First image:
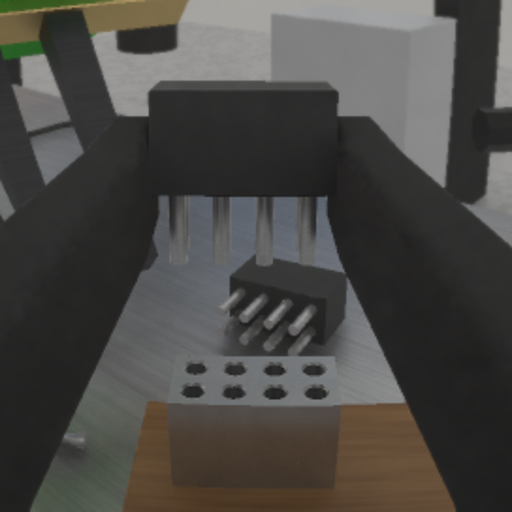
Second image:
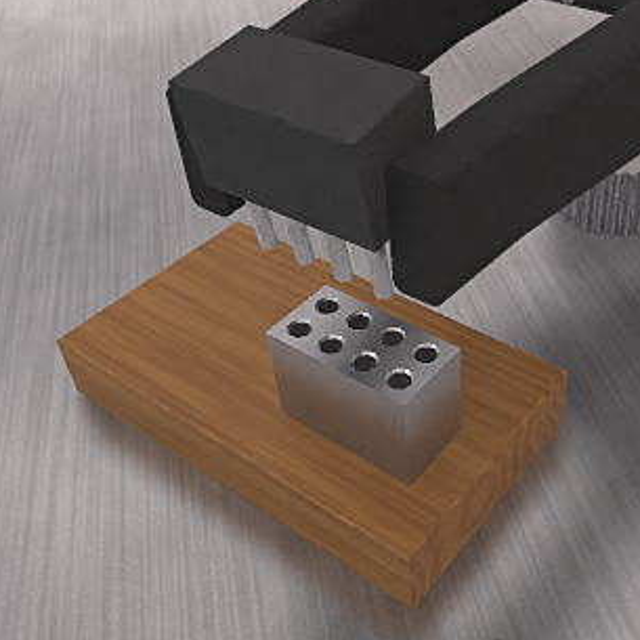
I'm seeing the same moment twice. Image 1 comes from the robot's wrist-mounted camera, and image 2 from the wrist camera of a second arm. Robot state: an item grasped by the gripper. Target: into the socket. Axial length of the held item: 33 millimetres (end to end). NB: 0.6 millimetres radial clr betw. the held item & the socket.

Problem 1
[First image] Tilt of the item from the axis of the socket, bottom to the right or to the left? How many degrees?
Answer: 0°
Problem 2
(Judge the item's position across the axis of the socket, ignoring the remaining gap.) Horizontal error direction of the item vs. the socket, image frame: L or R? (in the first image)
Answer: L
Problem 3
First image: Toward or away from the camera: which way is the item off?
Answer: Away from the camera
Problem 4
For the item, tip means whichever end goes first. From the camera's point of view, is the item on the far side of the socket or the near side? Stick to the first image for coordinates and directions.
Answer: The far side
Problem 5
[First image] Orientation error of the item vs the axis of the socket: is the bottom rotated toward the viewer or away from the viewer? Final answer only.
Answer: toward
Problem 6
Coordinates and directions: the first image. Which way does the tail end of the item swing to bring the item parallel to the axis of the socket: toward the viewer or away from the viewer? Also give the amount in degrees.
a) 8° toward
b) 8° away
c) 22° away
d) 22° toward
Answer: a
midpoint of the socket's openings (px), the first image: [254, 379]
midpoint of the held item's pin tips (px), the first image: [242, 256]
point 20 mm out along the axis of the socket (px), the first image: [255, 294]
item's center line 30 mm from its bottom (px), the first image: [243, 101]
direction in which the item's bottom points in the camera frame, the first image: [0.00, 1.00, 0.10]
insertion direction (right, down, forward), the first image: [0.00, 0.97, 0.23]
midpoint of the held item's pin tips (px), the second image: [340, 251]
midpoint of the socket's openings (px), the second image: [361, 340]
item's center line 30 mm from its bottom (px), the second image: [300, 96]
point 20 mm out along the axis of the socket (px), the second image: [352, 256]
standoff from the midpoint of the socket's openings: 25.5 mm
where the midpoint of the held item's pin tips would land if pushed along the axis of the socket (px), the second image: [353, 362]
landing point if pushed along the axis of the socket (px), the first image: [242, 364]
